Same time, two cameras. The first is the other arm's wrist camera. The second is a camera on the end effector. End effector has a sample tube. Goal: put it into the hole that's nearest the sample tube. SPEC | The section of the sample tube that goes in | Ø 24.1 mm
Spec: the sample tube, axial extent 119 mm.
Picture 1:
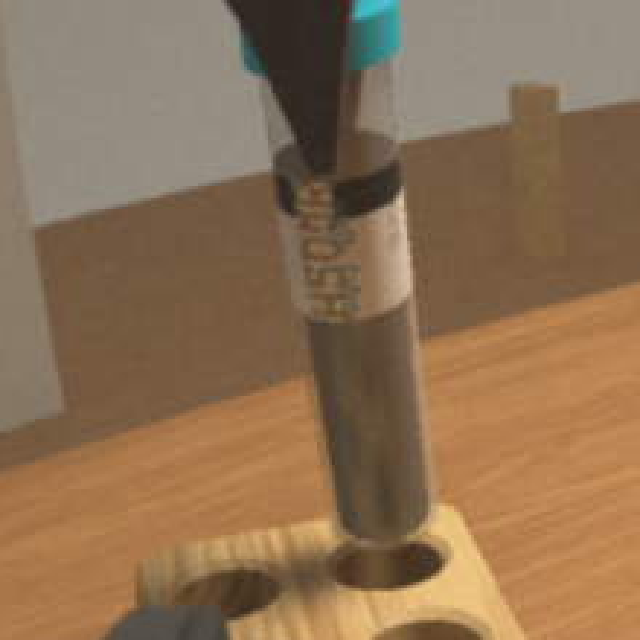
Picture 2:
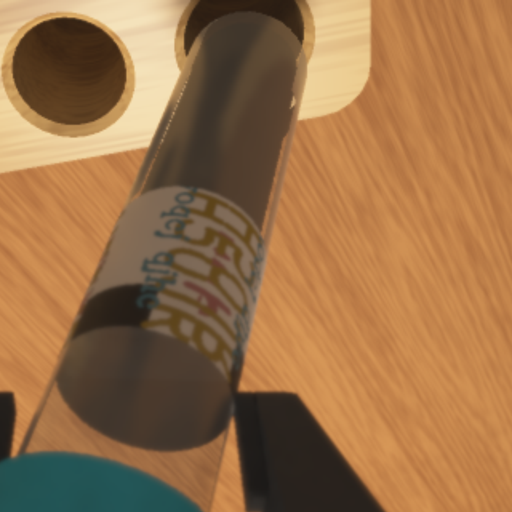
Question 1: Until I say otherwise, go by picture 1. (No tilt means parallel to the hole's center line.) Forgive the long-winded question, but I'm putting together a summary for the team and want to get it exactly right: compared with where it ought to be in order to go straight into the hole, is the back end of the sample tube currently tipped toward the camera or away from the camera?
Toward
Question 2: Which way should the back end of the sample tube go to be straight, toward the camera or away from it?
Away from the camera, by 12°.
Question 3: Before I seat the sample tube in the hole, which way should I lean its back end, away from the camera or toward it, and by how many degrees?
Away from the camera, by 12 degrees.
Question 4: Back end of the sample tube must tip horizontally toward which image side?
Right
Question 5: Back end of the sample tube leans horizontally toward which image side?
Left
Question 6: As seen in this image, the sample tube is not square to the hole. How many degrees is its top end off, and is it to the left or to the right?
2 degrees, to the left
